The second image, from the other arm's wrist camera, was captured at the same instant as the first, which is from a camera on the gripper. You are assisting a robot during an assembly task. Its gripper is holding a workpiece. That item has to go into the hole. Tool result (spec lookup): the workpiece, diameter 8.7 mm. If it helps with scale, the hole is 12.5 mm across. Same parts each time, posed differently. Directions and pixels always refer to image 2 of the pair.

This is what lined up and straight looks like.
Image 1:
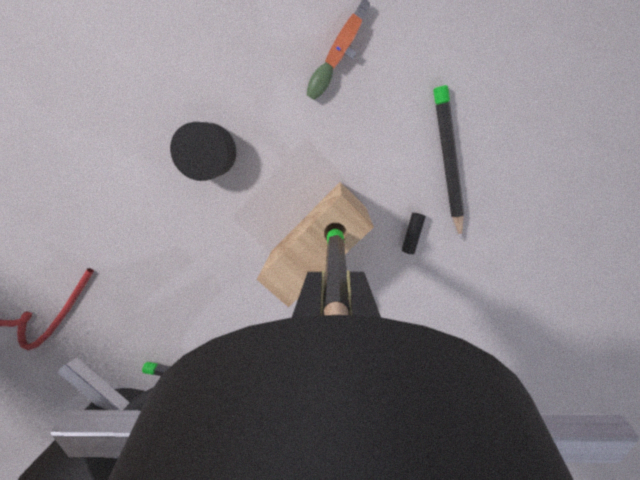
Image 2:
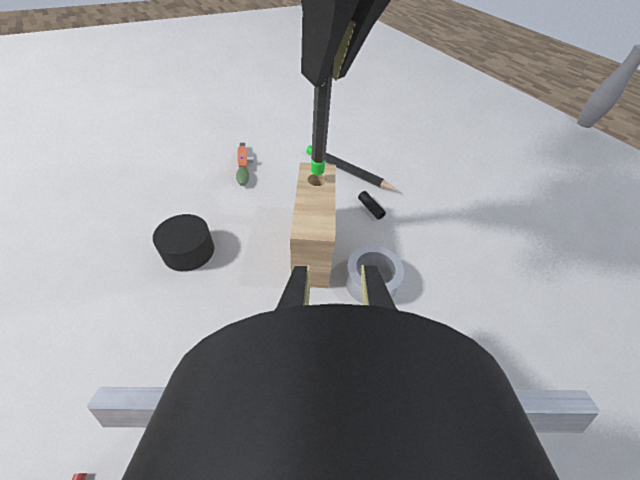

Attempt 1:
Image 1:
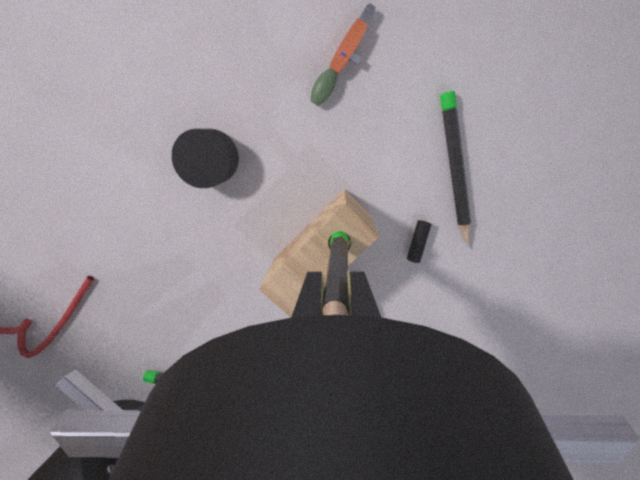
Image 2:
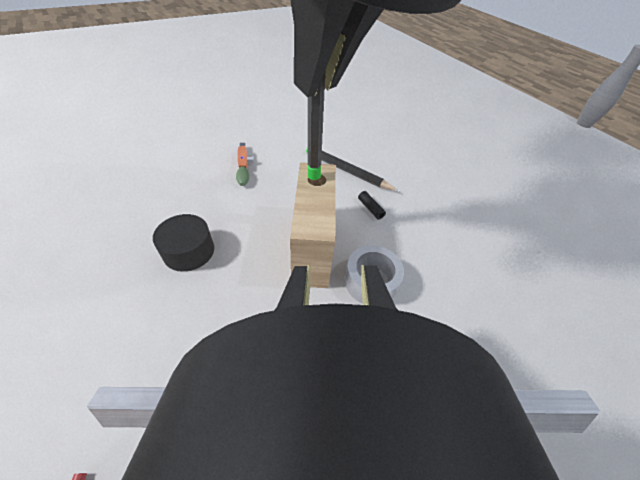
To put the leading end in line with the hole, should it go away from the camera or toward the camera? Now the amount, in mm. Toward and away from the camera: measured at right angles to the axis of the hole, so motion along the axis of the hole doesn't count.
Toward, 2.0 mm
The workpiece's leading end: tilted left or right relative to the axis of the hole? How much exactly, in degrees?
Right, 1 degree
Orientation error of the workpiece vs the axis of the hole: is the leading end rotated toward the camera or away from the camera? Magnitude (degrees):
Away, 1 degree
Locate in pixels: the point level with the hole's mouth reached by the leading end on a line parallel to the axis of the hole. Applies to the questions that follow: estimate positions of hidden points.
(314, 177)

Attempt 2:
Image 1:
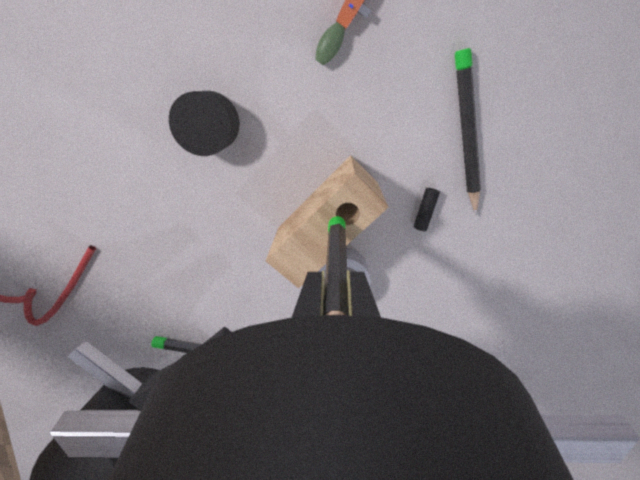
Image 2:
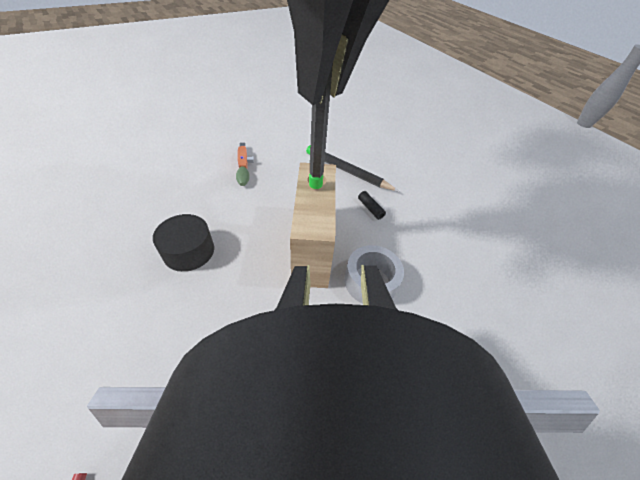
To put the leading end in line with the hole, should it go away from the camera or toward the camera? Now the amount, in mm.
Away, 7.3 mm
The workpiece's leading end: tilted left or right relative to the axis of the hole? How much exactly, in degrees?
0 degrees
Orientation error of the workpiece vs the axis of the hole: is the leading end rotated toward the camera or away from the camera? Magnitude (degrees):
Away, 1 degree
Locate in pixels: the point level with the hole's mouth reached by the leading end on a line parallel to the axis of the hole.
(315, 187)

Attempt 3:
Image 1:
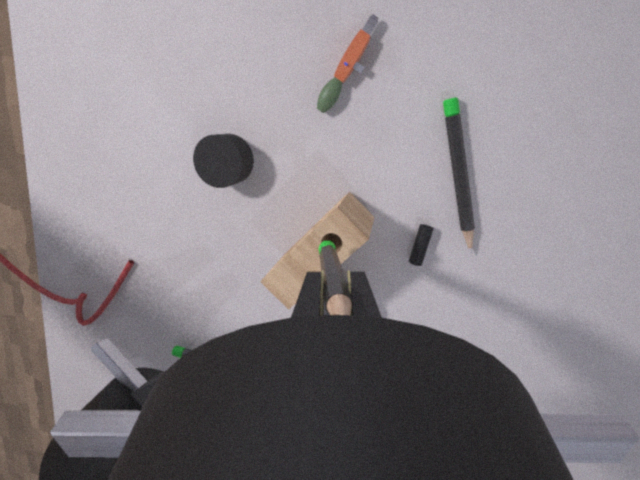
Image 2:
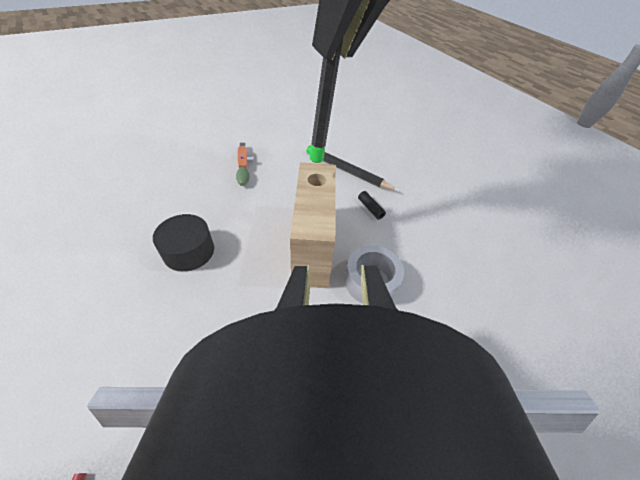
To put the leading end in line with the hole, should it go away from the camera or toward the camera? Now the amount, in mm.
Toward, 1.3 mm
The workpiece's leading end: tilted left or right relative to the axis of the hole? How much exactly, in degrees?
Left, 5 degrees
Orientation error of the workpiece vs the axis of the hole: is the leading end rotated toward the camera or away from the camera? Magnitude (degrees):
Toward, 15 degrees
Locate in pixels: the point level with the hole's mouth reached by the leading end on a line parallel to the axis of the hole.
(315, 178)

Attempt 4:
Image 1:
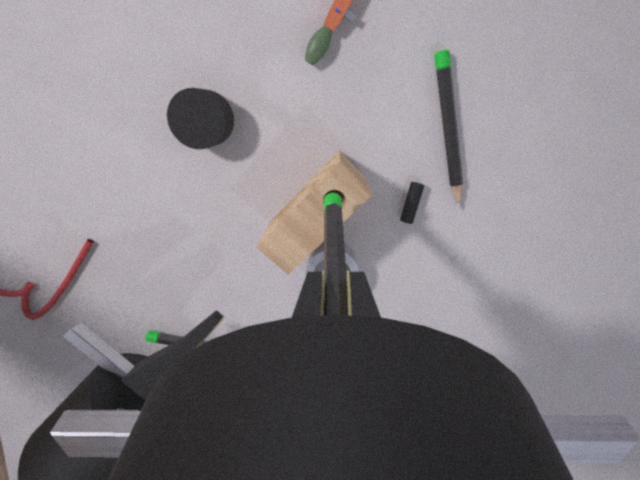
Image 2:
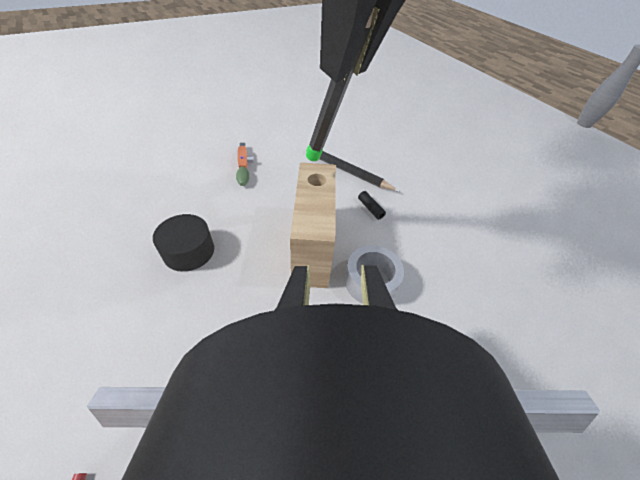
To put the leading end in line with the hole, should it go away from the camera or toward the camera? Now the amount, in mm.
Toward, 2.7 mm
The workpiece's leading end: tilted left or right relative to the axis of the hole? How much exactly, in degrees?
Left, 12 degrees
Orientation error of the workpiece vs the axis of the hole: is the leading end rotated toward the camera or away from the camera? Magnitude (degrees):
Away, 12 degrees
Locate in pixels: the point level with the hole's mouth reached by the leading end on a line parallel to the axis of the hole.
(311, 176)

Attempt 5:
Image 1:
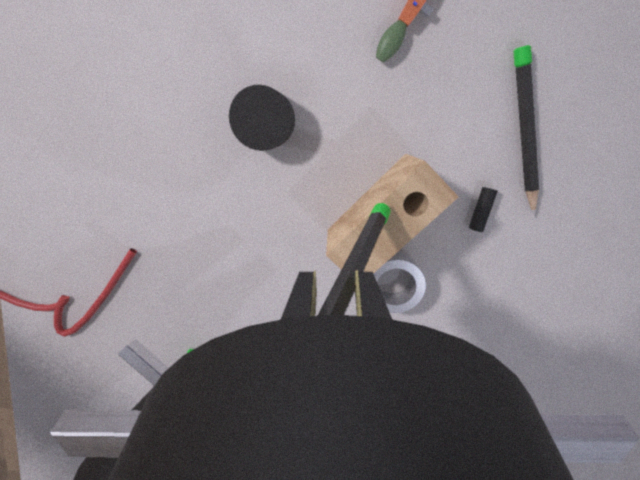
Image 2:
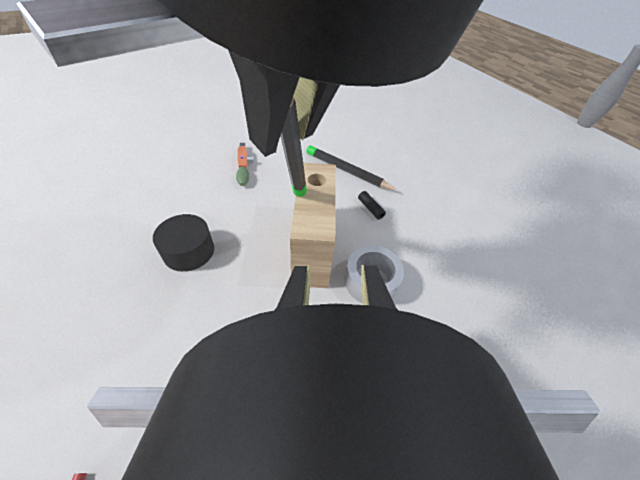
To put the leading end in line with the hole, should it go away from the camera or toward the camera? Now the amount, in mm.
Away, 13.1 mm
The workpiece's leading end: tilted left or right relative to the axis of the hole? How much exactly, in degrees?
Right, 4 degrees
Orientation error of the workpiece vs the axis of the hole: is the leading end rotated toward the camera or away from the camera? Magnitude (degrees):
Away, 24 degrees
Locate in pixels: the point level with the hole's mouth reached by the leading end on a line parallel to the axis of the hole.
(299, 192)
